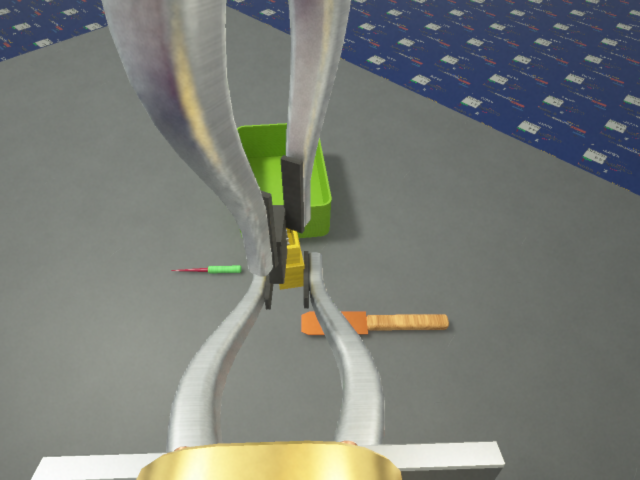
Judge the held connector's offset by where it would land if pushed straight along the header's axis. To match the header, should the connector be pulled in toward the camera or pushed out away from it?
Pushed out
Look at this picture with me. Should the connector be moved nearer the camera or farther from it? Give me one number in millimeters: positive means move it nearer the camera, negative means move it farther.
-22.0 mm
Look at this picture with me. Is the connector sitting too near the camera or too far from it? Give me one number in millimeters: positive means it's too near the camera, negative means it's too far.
+22.0 mm
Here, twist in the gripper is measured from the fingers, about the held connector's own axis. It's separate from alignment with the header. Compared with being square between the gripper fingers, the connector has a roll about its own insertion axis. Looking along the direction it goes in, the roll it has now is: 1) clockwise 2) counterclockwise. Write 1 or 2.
2
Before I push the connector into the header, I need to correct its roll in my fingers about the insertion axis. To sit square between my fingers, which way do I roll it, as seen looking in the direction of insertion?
Clockwise
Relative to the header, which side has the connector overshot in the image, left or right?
Left
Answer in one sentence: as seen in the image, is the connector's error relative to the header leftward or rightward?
Its error is leftward.
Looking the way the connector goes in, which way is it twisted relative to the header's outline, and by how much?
Clockwise, 12°
